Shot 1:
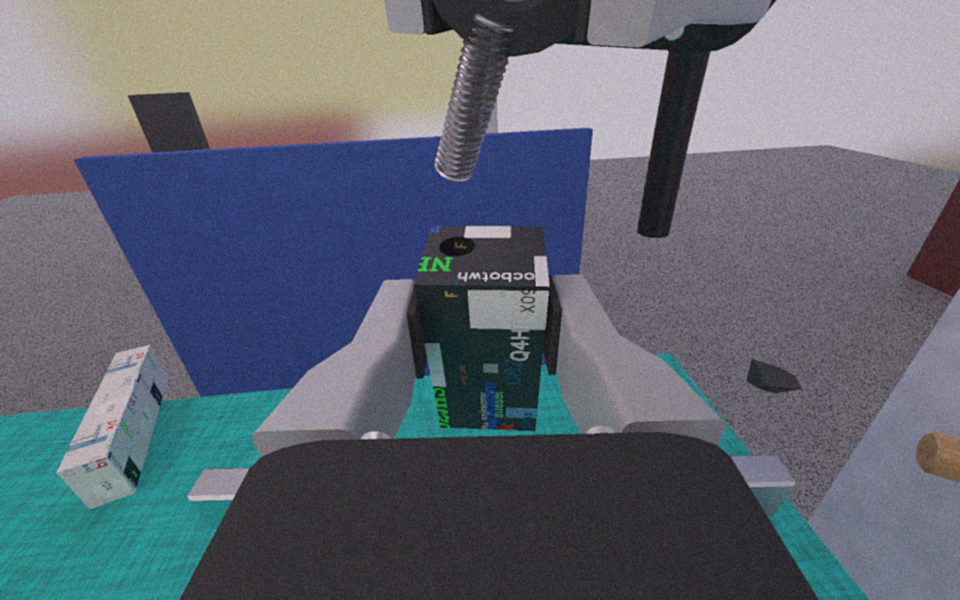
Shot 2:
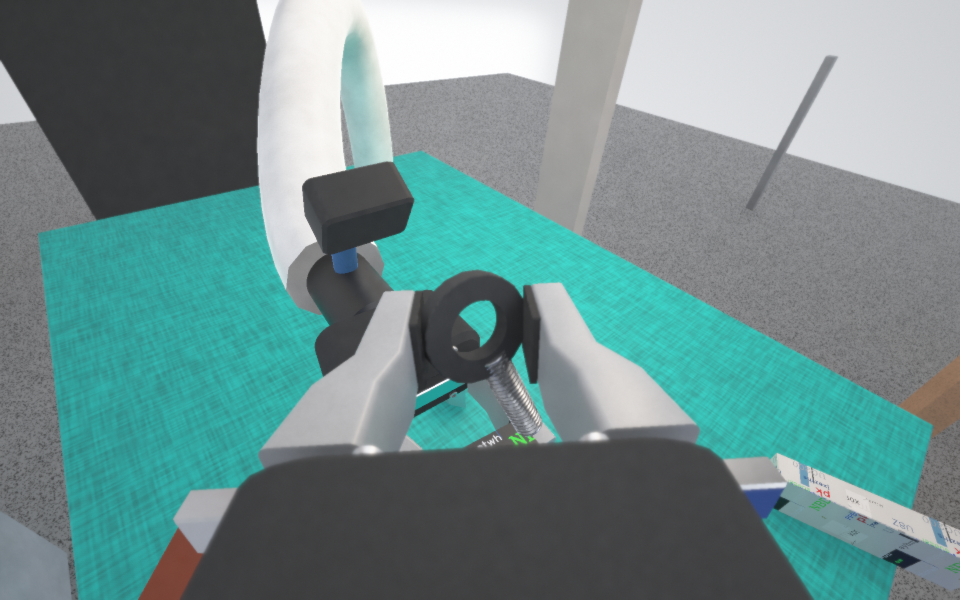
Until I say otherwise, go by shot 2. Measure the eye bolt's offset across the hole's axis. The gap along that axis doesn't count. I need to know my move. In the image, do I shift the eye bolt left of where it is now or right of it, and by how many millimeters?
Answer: Left of it, 1.0 mm
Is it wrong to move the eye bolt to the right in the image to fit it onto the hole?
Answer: Yes
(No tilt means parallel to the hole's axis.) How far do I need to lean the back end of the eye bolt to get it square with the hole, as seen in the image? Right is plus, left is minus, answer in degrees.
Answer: 21°
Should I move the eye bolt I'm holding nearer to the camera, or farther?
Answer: I should move it farther.
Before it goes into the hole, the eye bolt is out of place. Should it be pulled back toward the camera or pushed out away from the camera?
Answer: Pushed out
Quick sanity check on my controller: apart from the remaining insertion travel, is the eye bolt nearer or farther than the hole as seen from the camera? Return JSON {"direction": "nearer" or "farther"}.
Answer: {"direction": "nearer"}
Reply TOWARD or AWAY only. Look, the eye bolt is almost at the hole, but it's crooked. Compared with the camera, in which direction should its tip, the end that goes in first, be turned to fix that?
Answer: TOWARD
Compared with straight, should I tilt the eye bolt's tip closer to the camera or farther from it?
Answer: Closer to the camera.
